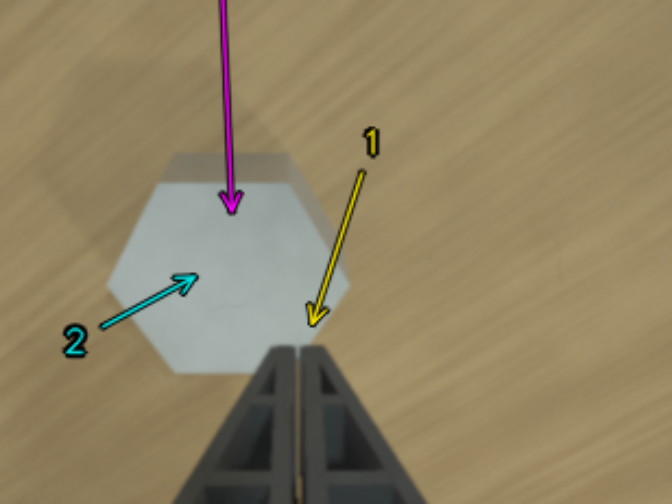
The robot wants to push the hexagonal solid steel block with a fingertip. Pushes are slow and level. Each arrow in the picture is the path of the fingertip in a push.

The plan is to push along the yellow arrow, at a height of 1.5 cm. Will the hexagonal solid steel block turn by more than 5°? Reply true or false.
true

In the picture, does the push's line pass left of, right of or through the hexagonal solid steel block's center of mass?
Right of it

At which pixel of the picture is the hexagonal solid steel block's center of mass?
(231, 263)

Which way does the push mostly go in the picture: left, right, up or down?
down

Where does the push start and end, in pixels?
From (362, 172) to (312, 323)
